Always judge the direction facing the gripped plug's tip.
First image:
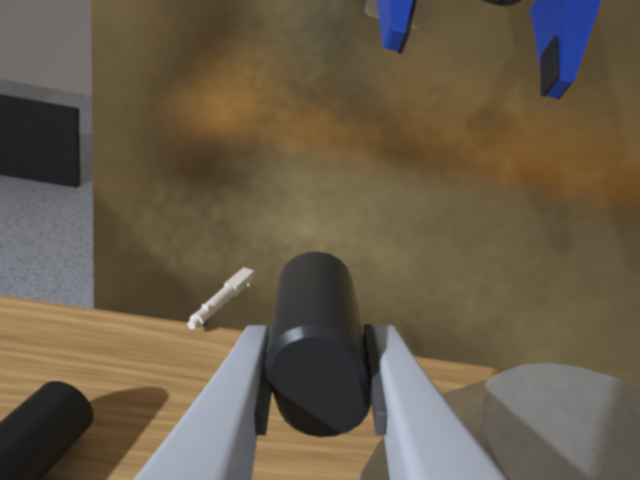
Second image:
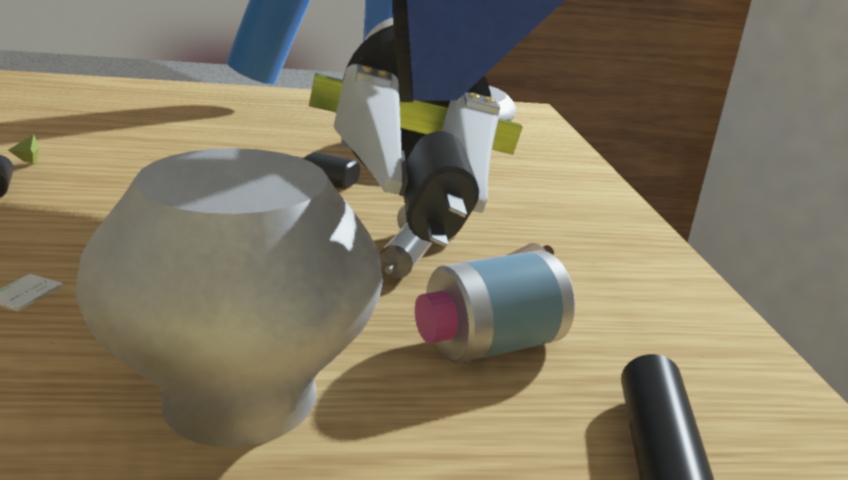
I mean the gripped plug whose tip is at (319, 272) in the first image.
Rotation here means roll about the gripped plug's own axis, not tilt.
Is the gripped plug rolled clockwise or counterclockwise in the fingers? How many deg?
clockwise, 14°

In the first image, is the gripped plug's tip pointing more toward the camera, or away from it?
away
